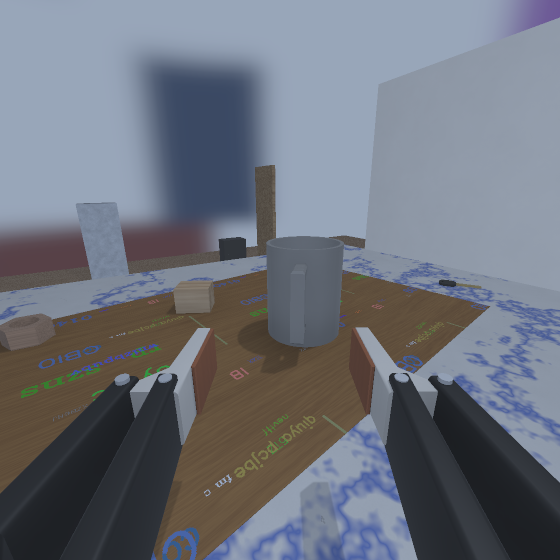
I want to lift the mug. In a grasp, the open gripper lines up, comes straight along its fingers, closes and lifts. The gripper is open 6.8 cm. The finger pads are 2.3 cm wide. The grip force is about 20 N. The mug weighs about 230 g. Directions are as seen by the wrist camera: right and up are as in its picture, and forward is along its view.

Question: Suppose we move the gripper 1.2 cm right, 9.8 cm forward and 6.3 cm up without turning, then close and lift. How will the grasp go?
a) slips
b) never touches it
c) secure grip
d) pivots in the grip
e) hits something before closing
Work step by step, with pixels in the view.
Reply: Open fingertips: (256, 246) and (336, 246)
Their height above the table: 10.3 cm
Way in: clear.
Between the pads: nothing. They close 0.5 cm to the side of it.
Answer: b
